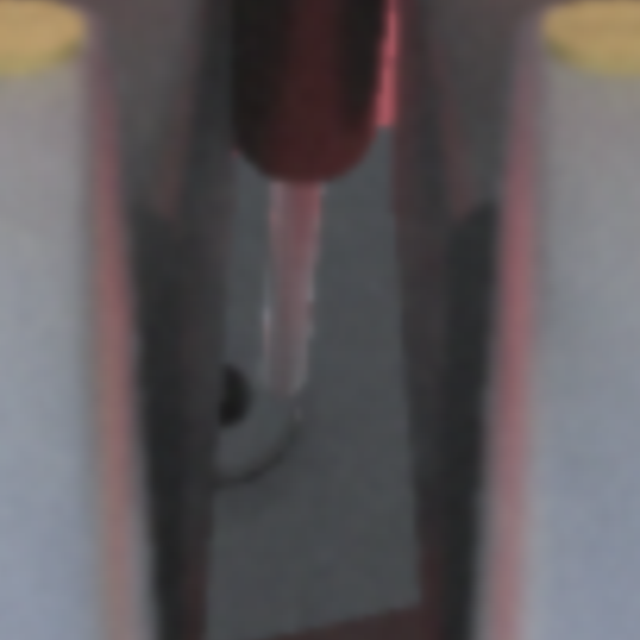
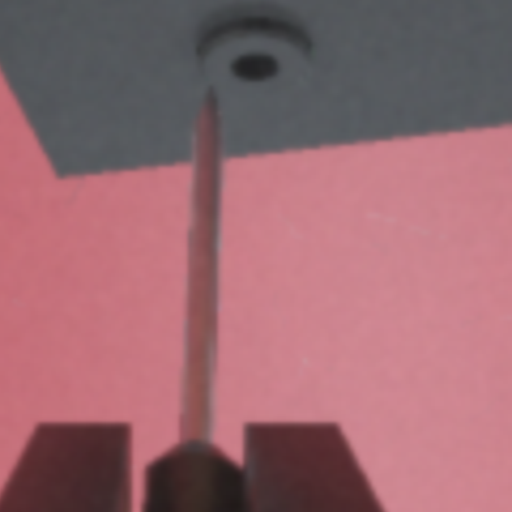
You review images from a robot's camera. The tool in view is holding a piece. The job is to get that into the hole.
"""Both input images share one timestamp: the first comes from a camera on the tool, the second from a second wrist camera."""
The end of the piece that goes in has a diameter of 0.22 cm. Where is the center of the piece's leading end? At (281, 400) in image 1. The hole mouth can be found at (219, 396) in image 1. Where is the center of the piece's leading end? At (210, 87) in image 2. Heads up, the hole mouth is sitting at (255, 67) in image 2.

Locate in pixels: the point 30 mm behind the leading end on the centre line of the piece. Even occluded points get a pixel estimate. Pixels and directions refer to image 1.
(303, 110)

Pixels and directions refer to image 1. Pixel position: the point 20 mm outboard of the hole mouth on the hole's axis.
(209, 207)

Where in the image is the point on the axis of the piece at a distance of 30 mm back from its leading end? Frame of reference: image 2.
(194, 481)

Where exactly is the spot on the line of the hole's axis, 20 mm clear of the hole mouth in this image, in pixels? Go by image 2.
(260, 315)

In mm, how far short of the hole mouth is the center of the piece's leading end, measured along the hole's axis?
3 mm

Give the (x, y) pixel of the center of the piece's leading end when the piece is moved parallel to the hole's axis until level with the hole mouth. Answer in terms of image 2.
(210, 55)

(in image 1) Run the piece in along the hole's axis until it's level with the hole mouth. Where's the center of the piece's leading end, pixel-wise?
(281, 424)

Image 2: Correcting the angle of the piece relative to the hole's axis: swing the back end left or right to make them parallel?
right

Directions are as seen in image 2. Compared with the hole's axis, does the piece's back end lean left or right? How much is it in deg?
left, 2°

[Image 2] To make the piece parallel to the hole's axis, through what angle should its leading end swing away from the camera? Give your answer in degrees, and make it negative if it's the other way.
-2

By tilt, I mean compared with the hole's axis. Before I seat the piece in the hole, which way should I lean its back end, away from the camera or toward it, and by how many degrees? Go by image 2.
Away from the camera, by 2 degrees.

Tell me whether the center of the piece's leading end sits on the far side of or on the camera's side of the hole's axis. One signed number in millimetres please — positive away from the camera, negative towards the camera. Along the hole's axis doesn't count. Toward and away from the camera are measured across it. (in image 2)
-2

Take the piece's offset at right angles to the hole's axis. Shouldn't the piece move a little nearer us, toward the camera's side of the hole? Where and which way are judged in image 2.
No

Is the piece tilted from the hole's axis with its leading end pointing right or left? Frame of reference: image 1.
left

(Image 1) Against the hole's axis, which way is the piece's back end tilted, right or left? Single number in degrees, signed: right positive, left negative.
2

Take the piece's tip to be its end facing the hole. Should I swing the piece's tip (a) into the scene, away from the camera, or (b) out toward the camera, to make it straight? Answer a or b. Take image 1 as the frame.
b
